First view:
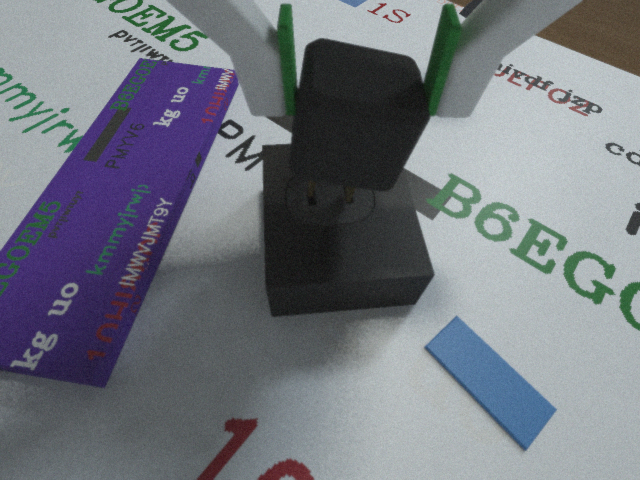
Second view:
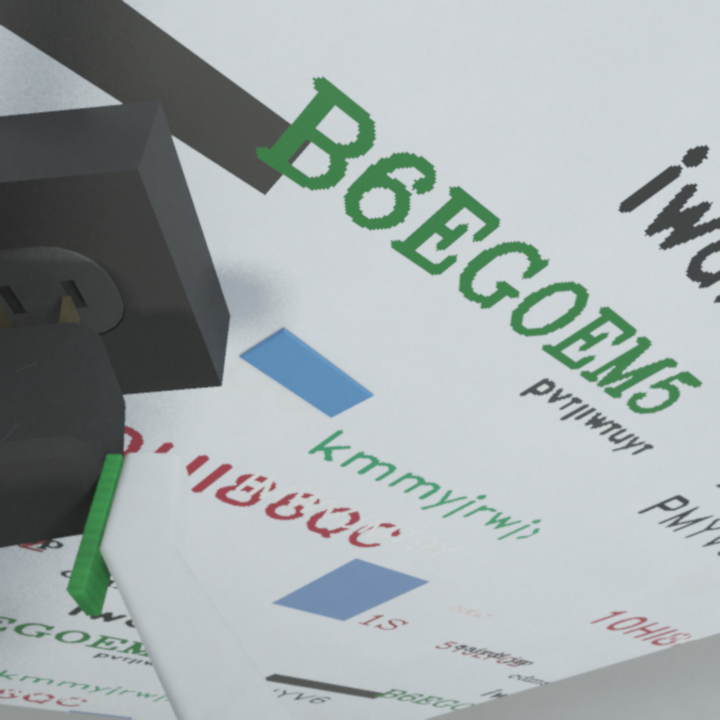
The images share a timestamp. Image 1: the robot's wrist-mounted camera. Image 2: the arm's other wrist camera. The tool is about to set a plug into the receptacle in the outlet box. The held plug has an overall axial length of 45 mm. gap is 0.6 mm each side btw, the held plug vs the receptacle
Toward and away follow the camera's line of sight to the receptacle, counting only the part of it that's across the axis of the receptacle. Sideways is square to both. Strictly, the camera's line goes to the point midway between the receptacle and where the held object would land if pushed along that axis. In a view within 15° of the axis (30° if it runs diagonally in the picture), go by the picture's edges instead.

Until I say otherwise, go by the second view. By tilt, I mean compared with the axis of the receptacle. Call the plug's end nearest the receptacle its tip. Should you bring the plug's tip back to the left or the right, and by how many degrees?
The right, 7.3°

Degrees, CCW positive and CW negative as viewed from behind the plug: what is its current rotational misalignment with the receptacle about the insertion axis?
-7.0°

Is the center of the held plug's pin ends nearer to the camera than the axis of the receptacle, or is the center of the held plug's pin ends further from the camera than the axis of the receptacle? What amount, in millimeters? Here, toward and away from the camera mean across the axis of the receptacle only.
Further, 1.0 mm

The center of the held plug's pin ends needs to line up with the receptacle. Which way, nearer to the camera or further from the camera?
Nearer

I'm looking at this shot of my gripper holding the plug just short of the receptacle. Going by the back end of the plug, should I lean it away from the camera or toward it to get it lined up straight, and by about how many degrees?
Away from the camera, 5.7°
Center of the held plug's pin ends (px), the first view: (328, 192)
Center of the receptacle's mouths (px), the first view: (330, 195)
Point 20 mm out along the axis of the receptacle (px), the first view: (333, 153)
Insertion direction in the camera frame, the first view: [-0.04, 0.54, 0.84]
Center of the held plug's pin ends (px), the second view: (37, 310)
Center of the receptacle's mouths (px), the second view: (42, 297)
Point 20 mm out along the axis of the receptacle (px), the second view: (11, 374)
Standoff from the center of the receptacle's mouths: 2.8 mm
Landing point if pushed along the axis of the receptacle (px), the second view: (41, 300)
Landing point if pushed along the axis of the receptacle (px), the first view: (328, 197)
